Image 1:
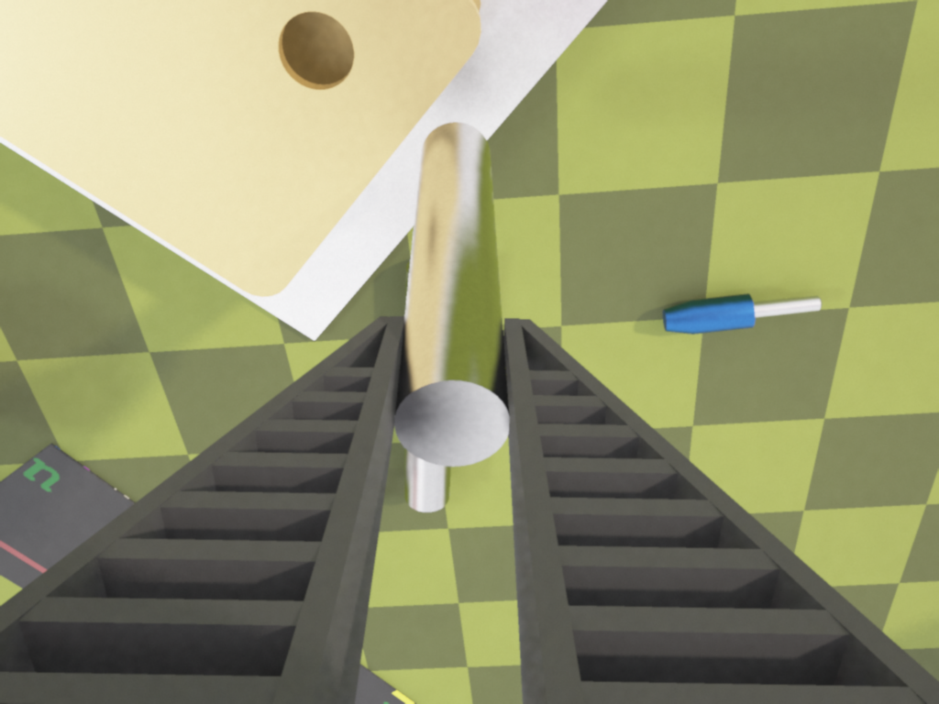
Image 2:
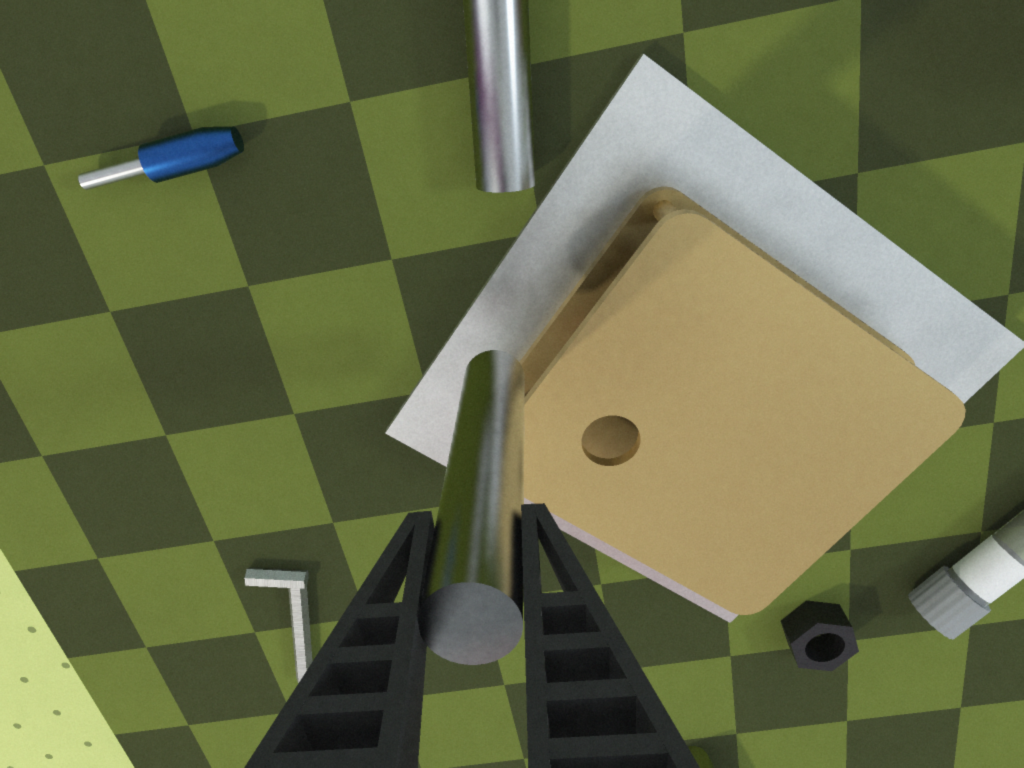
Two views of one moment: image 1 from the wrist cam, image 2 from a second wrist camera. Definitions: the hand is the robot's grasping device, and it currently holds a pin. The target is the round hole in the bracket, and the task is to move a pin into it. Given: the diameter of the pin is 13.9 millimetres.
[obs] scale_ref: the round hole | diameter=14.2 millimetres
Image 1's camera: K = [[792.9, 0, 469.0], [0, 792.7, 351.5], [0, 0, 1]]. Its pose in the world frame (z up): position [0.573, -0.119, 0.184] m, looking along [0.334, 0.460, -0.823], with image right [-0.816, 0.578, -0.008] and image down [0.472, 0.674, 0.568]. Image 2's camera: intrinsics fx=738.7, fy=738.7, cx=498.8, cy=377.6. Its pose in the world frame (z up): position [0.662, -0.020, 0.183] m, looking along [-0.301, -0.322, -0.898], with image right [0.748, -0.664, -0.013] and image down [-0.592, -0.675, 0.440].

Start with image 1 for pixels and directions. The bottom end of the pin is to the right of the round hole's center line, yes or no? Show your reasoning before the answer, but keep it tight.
Leading end at (455, 155), round hole at (316, 51)
Gap along the axis ≈ 0.5 mm
Pushed straight in, it lands at (455, 154)
Its miss has a component of 163.0 px to the right
Scale that way ≈ 5.25 px/mm
Offset = 163.0 / 5.25 = 31.0 mm
So: Yes
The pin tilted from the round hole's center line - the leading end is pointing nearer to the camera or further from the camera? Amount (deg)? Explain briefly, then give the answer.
If it were straight, the pin would be seen about 21° from end-on
It's seen about 23° from end-on
Its back end leans 23 - 21 = 2° further from the camera, so its leading end points nearer to the camera
So: Nearer, 2°
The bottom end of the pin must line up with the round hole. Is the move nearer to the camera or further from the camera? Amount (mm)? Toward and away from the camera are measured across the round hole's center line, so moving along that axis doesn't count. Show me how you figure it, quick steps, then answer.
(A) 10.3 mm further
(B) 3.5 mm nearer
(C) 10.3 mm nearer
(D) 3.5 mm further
Image 1: leading end at (455, 155), round hole at (316, 51)
Image 2: leading end at (494, 378), round hole at (610, 441)
Let g be the gap along the axis, d the offset away from image 1's camera, and s the offset to the right in image 1
s ≈ 31.1 mm
In image 1 it looks -0.2 mm out along the axis: 0.3 g + 0.9 d - 0.31 s = -0.2
In image 2 it looks -19.9 mm out along the axis: 0.53 g - 0.75 d - 0.4 s = -19.9
Solving: g = 0.5 mm, d = 10.3 mm
So: C
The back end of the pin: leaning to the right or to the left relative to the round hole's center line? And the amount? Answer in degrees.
Right, 2°
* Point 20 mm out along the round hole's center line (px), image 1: (296, 82)
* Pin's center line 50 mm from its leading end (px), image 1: (454, 290)
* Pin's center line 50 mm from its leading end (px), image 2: (482, 498)
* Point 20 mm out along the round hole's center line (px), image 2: (622, 489)
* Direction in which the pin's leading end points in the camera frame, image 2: [0.03, -0.40, 0.91]
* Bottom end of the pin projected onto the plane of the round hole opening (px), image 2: (494, 377)
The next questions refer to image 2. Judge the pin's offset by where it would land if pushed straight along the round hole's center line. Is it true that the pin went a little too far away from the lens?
No
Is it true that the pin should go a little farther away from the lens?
Yes
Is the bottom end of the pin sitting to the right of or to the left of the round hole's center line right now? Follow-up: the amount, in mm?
Left, 25.5 mm
